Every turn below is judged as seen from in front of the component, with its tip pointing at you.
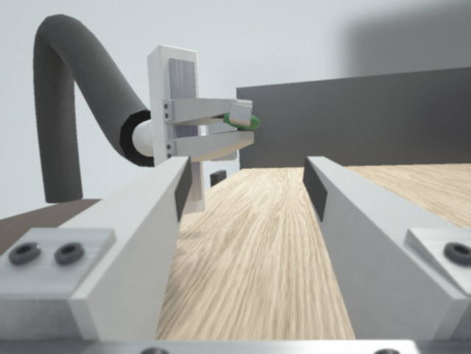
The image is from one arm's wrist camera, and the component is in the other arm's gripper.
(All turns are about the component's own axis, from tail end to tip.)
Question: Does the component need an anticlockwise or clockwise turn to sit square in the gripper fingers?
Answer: Anticlockwise
